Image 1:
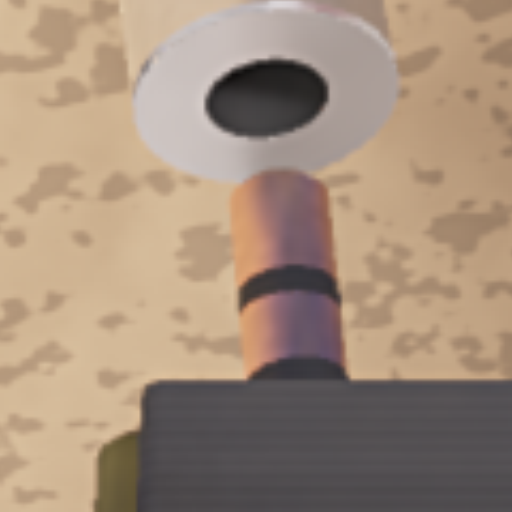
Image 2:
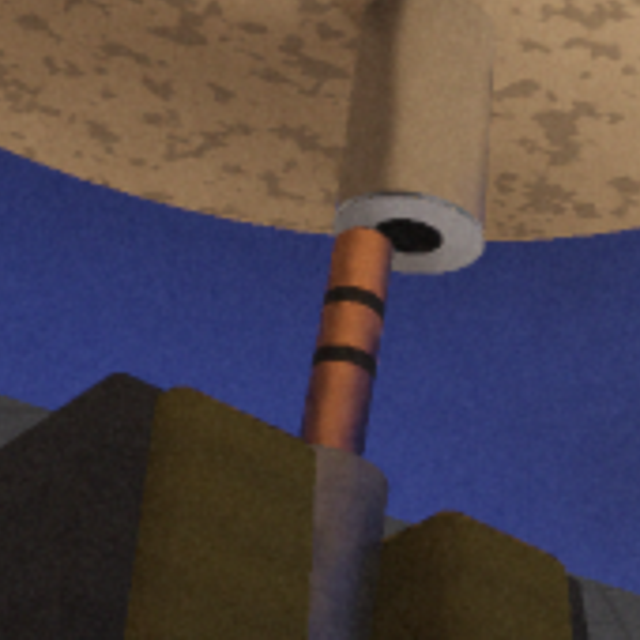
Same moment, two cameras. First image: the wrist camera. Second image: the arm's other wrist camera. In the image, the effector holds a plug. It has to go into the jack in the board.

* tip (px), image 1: (277, 186)
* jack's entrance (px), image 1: (266, 98)
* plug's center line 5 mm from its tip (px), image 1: (290, 312)
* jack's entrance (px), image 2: (407, 235)
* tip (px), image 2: (365, 238)
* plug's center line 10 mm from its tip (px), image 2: (338, 401)
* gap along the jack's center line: 1 mm
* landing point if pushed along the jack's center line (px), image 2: (368, 215)
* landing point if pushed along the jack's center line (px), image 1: (272, 153)

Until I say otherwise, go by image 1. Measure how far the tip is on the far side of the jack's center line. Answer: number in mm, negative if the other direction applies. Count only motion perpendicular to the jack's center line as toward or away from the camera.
3

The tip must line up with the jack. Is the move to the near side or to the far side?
near side

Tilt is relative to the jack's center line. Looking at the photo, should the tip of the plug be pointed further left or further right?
It should be pointed further left.

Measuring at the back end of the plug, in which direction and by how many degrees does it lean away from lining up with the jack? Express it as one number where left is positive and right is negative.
+3°

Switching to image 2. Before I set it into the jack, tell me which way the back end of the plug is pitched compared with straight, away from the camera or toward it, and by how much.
Toward the camera by 5°
